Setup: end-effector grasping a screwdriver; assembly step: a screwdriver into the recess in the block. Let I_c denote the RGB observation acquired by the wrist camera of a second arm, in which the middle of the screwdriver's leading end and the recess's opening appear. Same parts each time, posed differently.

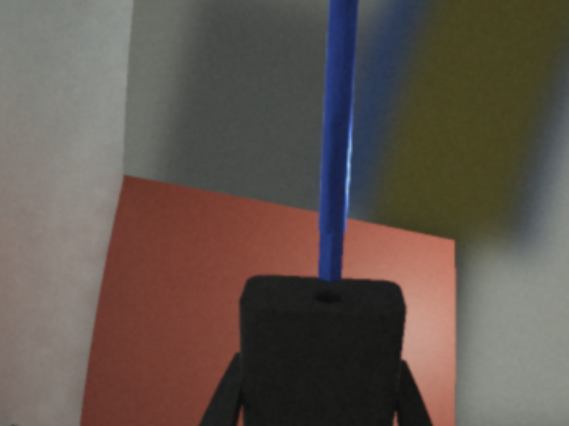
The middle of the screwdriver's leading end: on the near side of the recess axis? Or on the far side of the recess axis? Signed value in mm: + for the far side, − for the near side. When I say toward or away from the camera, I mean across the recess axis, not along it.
0.0
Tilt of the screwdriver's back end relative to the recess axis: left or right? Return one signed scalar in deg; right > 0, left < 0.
0
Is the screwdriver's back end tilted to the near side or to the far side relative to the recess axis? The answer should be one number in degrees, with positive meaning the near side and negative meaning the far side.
0
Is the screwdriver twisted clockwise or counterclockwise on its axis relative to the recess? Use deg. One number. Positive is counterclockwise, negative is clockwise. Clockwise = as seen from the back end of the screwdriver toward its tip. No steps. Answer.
0
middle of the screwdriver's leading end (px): [329, 277]
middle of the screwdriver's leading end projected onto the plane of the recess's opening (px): [328, 296]
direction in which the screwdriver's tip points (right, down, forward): [-0.05, 0.94, 0.33]

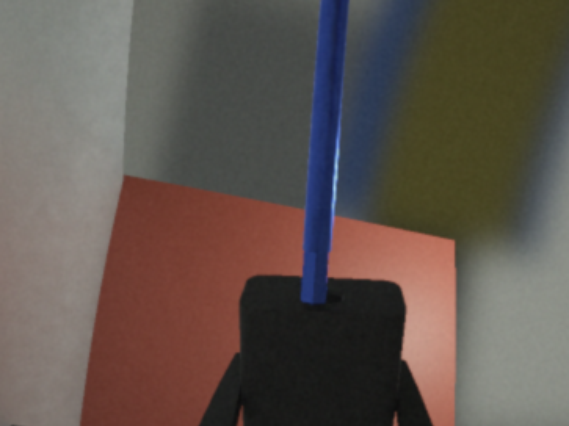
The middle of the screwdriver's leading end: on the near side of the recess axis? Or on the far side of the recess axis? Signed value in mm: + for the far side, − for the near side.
-5.7
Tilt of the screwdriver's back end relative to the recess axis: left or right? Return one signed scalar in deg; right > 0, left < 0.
1
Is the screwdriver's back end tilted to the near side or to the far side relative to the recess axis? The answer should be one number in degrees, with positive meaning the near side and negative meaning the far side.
-9
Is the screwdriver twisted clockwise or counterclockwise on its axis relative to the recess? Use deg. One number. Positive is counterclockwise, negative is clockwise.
-3
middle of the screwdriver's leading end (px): [313, 301]
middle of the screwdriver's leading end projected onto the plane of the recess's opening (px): [313, 307]
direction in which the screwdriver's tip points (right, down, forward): [-0.07, 0.98, 0.18]

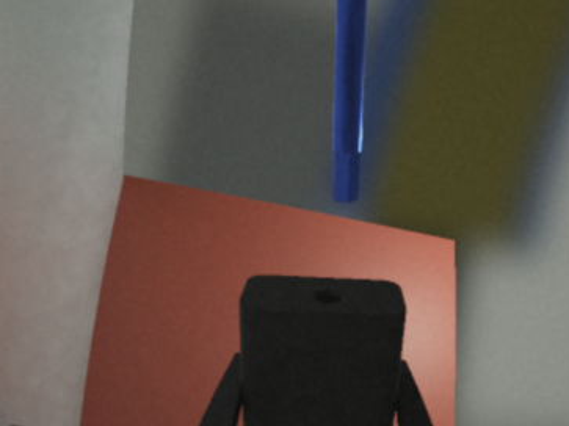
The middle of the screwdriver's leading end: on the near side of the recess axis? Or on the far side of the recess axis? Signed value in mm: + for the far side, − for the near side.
2.7
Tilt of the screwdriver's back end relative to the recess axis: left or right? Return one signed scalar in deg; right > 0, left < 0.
-1
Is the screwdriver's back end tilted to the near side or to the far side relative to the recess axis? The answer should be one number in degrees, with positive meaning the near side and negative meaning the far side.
9
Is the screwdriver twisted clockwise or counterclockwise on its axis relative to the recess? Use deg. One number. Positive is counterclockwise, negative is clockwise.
10
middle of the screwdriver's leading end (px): [344, 198]
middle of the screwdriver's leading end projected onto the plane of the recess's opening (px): [339, 291]
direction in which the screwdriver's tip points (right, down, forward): [-0.03, 0.88, 0.48]

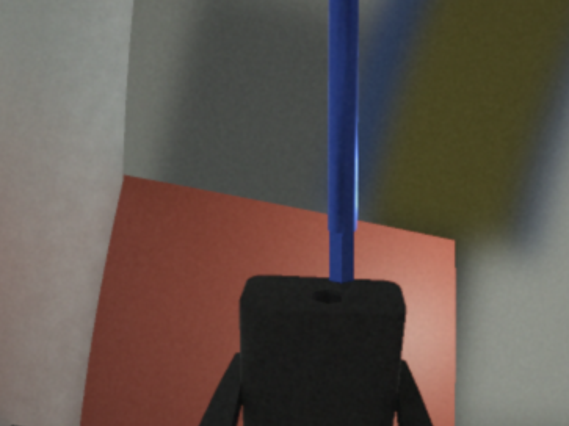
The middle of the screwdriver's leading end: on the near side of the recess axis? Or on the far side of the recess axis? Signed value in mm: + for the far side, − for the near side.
-3.2
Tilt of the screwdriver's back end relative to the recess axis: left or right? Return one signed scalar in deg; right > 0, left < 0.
-3
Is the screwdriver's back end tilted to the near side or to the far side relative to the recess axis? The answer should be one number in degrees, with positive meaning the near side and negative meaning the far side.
-1
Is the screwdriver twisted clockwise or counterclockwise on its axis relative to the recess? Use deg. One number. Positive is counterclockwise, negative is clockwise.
0
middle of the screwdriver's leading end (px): [341, 279]
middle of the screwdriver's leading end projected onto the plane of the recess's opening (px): [340, 303]
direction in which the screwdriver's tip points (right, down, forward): [-0.01, 0.95, 0.32]

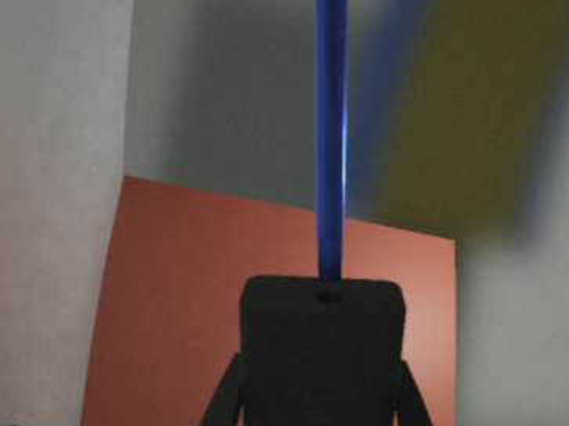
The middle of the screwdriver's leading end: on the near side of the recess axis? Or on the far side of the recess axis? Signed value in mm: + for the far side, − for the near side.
0.2
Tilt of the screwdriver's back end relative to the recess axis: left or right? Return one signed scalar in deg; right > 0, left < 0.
-2
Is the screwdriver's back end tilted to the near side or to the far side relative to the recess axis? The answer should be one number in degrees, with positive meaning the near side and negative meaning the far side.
12
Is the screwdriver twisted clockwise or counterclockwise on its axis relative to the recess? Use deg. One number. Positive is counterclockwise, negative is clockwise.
3
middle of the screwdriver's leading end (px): [329, 276]
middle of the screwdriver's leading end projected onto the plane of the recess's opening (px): [328, 296]
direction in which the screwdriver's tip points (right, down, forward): [-0.02, 0.86, 0.52]
